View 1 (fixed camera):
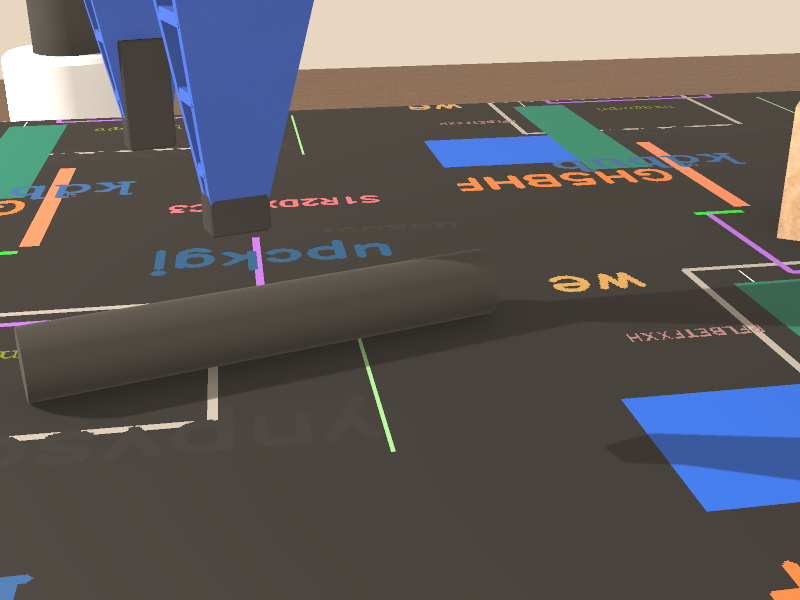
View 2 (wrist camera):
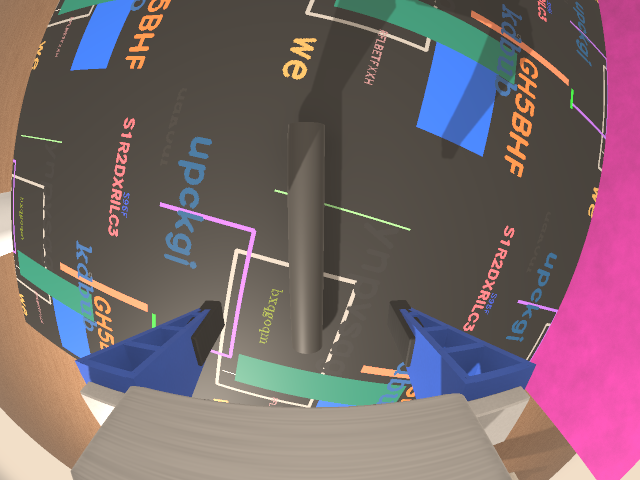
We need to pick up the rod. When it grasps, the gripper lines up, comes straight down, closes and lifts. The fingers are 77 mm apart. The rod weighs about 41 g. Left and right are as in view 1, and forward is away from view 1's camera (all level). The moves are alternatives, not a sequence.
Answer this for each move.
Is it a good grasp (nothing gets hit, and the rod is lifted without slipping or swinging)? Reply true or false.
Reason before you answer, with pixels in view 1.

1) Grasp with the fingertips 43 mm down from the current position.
Open fingertips: (167, 284) and (243, 389)
Their height above the table: 11 mm
Way in: clear.
The fingers overlap it by 10 mm from their tips.
Width at the pads: 19 mm
Once gripped, the pads press on it about 5° from head-on.
Weight: about 41 g
Center of mass: (272, 319), 21 mm horizontally from the middle of where it's gripped
The pads can hold that.
Answer: true

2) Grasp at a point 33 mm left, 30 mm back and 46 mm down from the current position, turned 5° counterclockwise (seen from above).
Open fingertips: (18, 336) and (91, 461)
Their height above the table: 8 mm
Way in: clear.
The fingers overlap it by 12 mm from their tips.
Width at the pads: 19 mm
Once gripped, the pads press on it head-on.
Weight: about 41 g
Center of mass: (272, 319), 66 mm horizontally from the middle of where it's gripped
The pads can hold that.
Answer: true

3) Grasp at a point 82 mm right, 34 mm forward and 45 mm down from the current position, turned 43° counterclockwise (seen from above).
Open fingertips: (372, 273) and (611, 306)
Their height above the table: 9 mm
Way in: clear.
The fingers overlap it by 12 mm from their tips.
They meet a corner or a slope.
That's too steep for friction to hold.
Answer: false

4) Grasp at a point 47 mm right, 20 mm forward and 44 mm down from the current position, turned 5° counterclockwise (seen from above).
Open fingertips: (314, 266) and (441, 354)
Their height above the table: 10 mm
Way in: clear.
The fingers overlap it by 11 mm from their tips.
Width at the pads: 21 mm
Once gripped, the pads press on it about 5° from head-on.
Weight: about 41 g
Center of mass: (272, 319), 30 mm horizontally from the middle of where it's gripped
The pads can hold that.
Answer: true

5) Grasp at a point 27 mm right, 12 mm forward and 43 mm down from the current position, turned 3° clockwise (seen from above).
Open fingertips: (264, 270) and (346, 369)
Their height above the table: 11 mm
Way in: clear.
The fingers overlap it by 10 mm from their tips.
Width at the pads: 20 mm
Once gripped, the pads press on it about 5° from head-on.
Weight: about 41 g
Center of mass: (272, 319), 8 mm horizontally from the middle of where it's gripped
The pads can hold that.
Answer: true

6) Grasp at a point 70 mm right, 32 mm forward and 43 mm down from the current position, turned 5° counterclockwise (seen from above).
Open fingertips: (385, 251) and (523, 332)
Their height above the table: 10 mm
Way in: clear.
The fingers overlap it by 10 mm from their tips.
Width at the pads: 21 mm
Once gripped, the pads press on it about 5° from head-on.
Weight: about 41 g
Center of mass: (272, 319), 56 mm horizontally from the middle of where it's gripped
The pads can hold that.
Answer: true
